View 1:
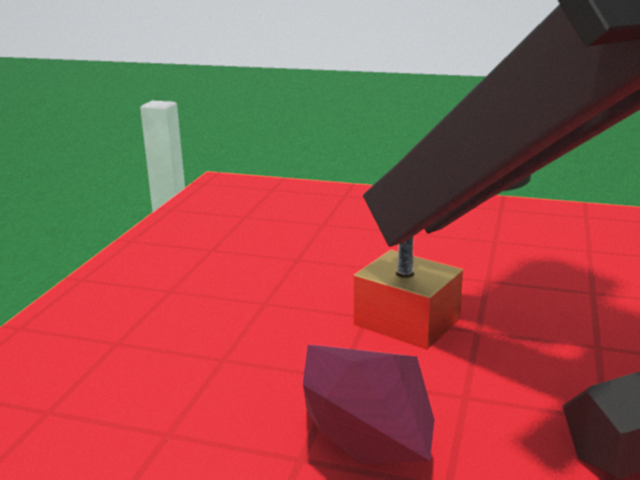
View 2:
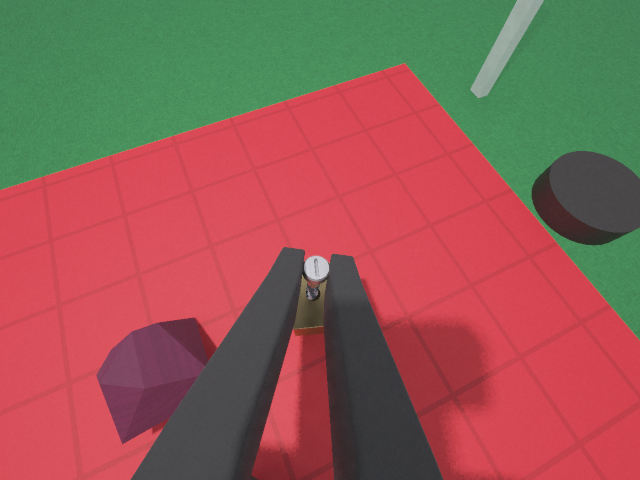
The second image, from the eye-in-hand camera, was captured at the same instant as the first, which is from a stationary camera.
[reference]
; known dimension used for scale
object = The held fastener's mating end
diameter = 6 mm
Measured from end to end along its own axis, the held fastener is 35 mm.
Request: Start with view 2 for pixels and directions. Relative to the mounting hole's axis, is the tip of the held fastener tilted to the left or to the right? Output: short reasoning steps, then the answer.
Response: Tip at [311, 294]
30 mm back along its center line: [315, 271]
If it were straight, that would be at [311, 275]
The difference has a component of 4.7 px to the right
At about 2.4 px/mm, that's 4.7 / 2.4 = 2.0 mm
Its back end leans asin(2.0 / 30) = 4° that way, so its tip points to the left
=> left
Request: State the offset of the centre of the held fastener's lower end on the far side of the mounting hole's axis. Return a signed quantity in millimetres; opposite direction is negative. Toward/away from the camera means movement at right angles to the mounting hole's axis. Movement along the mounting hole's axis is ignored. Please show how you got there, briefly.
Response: View 2: tip at [311, 294], mounting hole at [313, 293]
View 1: tip at [405, 271], mounting hole at [405, 273]
Let g be the gap along the axis, d the offset away from view 2's camera, and s the offset to the right in view 2
s ≈ -0.9 mm
In view 2 it looks -0.3 mm out along the axis: 0.26 g + 0.96 d + 0.01 s = -0.3
In view 1 it looks 0.8 mm out along the axis: 0.89 g + 0.25 d + 0.37 s = 0.8
Solving: g = 1.5 mm, d = -0.7 mm
=> -0.7
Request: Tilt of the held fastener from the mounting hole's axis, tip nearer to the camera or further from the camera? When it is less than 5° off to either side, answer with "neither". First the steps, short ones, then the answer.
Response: If it were straight, the held fastener would be seen about 15° from end-on
It's seen about 18° from end-on
Its back end leans 18 - 15 = 3° further from the camera, so its tip points nearer to the camera
=> neither
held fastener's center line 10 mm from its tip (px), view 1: [405, 247]
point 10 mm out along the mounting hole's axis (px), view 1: [405, 250]
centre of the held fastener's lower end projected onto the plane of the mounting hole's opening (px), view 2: [311, 295]
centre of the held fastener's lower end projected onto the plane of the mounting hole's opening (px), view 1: [405, 275]
